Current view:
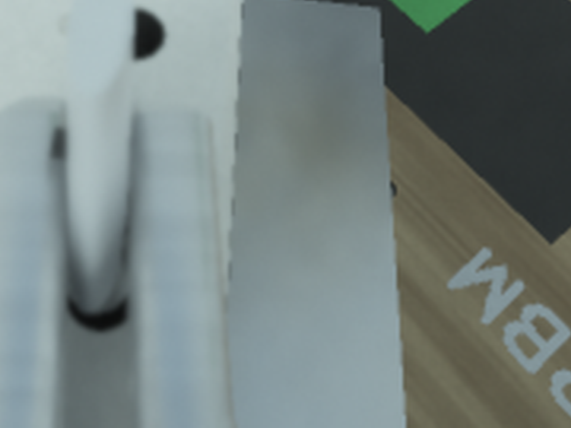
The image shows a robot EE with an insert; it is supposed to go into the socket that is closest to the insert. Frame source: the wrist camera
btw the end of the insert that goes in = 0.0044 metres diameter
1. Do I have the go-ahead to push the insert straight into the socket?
Yes. It's lined up and straight, so push it straight in.
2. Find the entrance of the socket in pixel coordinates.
(100, 292)
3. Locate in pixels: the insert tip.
(97, 278)
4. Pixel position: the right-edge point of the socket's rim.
(138, 293)
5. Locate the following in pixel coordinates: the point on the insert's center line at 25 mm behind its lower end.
(100, 58)
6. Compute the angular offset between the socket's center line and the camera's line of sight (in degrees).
23.7°
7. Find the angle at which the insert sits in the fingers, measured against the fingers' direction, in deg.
90.1°
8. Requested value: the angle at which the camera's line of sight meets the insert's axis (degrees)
24.3°
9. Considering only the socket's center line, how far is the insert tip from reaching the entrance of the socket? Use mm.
2 mm
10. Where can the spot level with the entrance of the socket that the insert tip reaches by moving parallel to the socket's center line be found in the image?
(97, 292)
